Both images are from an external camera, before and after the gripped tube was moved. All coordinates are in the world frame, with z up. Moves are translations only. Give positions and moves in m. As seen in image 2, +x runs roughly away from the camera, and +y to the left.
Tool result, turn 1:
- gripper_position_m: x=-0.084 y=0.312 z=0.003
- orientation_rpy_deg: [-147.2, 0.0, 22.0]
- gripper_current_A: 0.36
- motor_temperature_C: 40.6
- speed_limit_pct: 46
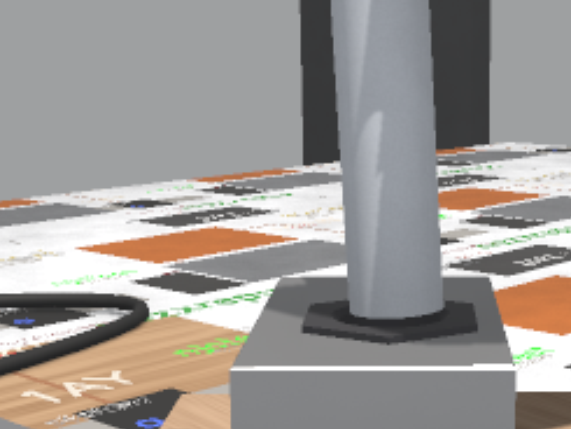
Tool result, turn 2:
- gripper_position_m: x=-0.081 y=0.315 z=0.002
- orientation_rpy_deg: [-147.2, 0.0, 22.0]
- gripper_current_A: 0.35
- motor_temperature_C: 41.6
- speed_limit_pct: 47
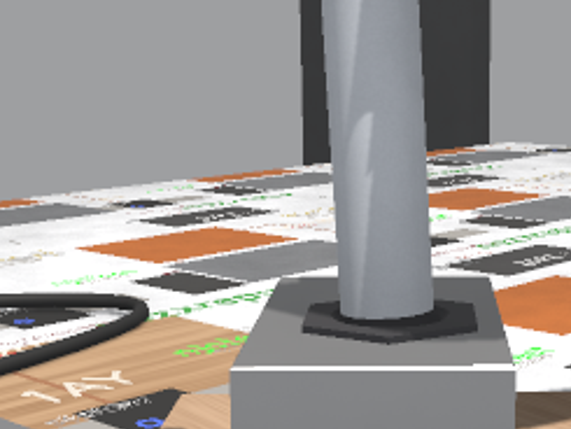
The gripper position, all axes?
x=-0.081 y=0.315 z=0.002

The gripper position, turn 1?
x=-0.084 y=0.312 z=0.003

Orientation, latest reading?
[-147.2, 0.0, 22.0]

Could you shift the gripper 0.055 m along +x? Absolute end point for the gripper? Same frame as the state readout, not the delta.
x=-0.026 y=0.315 z=0.002
